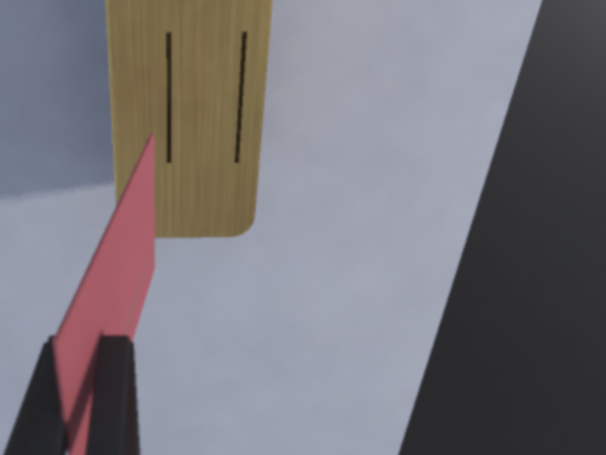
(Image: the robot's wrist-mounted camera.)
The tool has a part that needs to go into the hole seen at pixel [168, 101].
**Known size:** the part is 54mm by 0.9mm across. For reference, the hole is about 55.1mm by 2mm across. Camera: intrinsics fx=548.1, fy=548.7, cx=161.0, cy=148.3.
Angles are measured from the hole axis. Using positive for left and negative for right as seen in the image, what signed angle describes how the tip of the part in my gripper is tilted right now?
-11°
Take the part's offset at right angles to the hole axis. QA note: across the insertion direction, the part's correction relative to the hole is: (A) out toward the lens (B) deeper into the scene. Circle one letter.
A
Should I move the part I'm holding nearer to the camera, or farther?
I should move it nearer.
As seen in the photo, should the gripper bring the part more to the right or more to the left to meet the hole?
It should bring it more to the right.
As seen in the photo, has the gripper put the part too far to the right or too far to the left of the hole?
It has put it too far to the left.
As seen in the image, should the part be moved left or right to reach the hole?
Right
